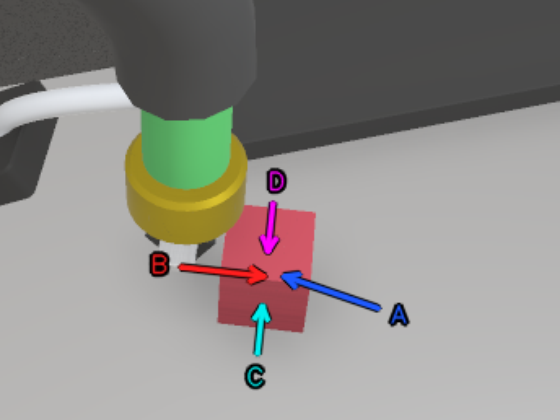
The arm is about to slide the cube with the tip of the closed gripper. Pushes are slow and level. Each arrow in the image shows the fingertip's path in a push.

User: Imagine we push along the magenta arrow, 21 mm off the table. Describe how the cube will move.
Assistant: It slides along with almost no turn.
